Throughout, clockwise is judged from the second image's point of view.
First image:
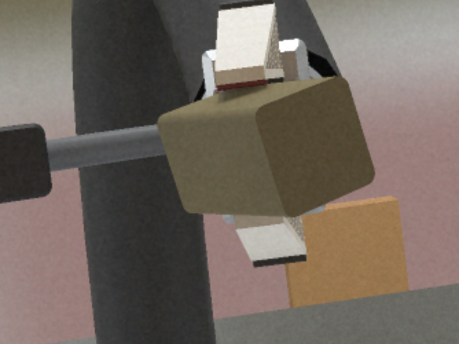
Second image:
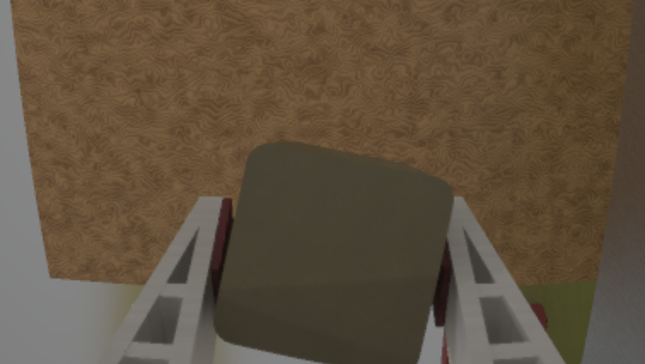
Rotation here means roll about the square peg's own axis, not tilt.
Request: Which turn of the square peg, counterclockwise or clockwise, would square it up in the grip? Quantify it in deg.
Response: 12° counterclockwise
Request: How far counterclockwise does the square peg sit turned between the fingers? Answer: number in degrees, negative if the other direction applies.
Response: -12
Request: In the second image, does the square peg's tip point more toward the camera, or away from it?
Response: away
